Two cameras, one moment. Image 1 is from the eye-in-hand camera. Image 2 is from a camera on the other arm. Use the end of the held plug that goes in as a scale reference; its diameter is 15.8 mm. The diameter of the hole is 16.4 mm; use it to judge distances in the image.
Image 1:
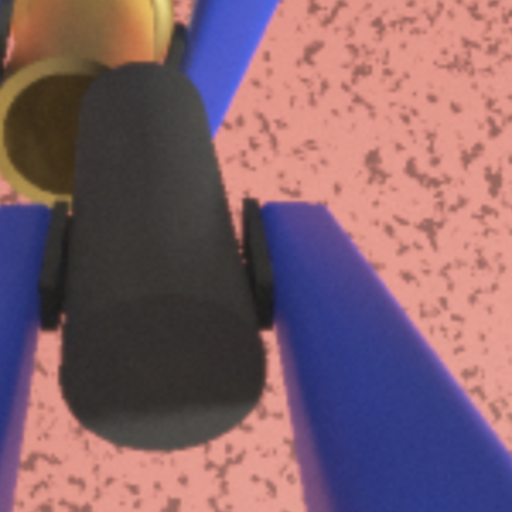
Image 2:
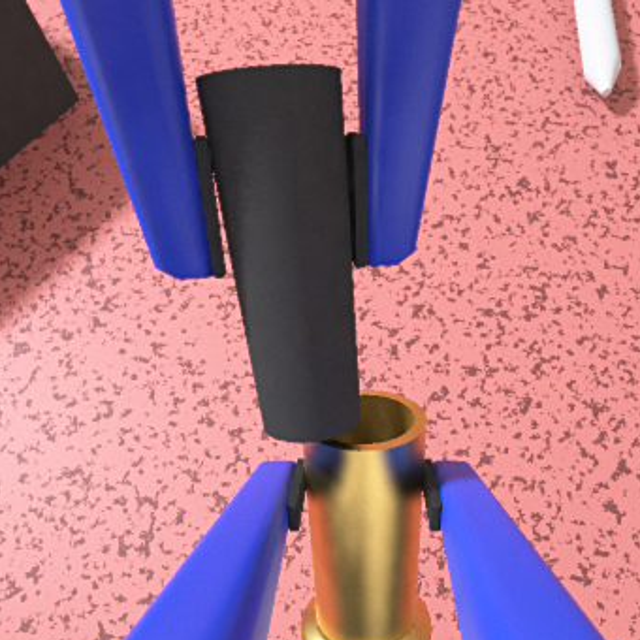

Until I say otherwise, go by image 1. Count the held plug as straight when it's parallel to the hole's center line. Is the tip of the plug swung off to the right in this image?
No.
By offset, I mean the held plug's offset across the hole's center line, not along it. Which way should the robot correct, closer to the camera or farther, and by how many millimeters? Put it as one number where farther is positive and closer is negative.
+4.3 mm
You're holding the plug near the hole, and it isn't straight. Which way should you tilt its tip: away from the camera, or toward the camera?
away
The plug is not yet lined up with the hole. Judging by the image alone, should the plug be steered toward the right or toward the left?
Toward the left
